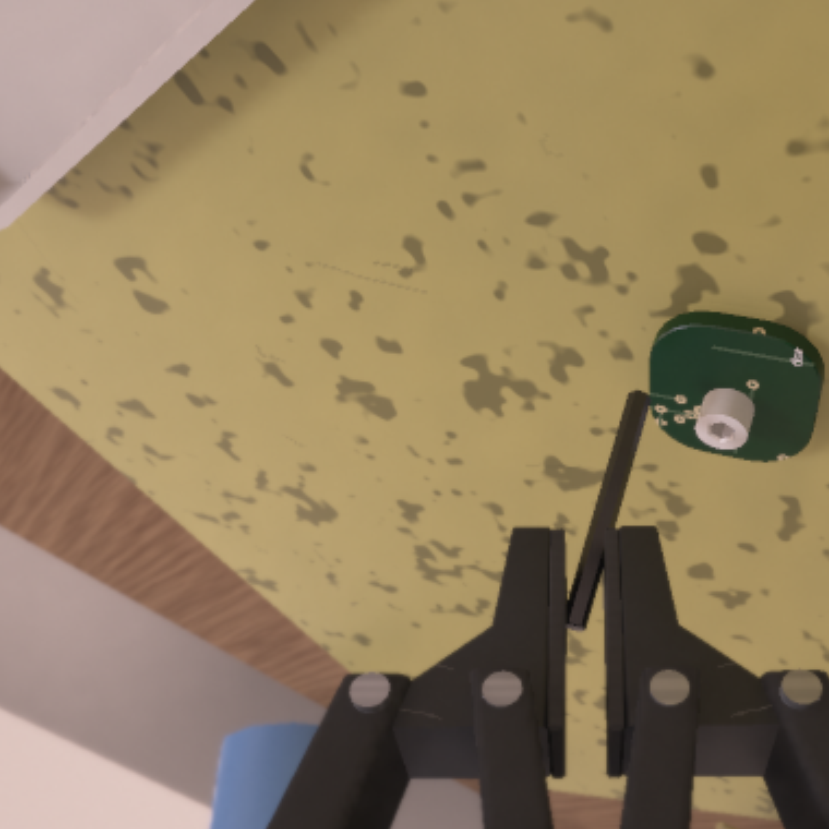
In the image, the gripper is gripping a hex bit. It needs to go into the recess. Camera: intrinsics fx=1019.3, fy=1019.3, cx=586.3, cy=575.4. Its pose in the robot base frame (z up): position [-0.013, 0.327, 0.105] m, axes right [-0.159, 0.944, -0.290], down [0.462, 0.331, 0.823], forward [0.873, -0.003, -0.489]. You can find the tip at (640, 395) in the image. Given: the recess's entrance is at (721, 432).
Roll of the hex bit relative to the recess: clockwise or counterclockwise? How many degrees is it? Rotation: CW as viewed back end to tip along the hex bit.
Can't tell exactly from this view: probably between 7° clockwise and 28° counterclockwise. A closer look or another angle would help.
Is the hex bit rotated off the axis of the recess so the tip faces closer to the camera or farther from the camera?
closer
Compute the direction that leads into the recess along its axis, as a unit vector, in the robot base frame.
[0.00, 0.00, -1.00]
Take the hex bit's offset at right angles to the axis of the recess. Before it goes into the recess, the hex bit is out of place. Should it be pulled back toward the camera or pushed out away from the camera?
Pushed out
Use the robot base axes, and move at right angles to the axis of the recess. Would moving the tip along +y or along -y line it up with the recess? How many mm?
+y, 13.0 mm
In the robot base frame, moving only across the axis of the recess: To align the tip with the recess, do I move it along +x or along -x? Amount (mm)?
+x, 3.6 mm
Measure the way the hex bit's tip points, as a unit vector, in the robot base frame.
[-0.21, -0.05, -0.98]
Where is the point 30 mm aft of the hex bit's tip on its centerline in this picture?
(584, 588)
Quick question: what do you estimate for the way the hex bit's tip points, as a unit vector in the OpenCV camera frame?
[0.27, -0.92, 0.29]
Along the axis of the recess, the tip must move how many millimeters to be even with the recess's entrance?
1.4 mm
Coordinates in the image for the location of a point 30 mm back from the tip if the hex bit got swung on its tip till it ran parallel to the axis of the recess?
(578, 566)
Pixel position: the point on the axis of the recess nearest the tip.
(718, 439)
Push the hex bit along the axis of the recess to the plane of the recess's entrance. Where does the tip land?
(642, 387)
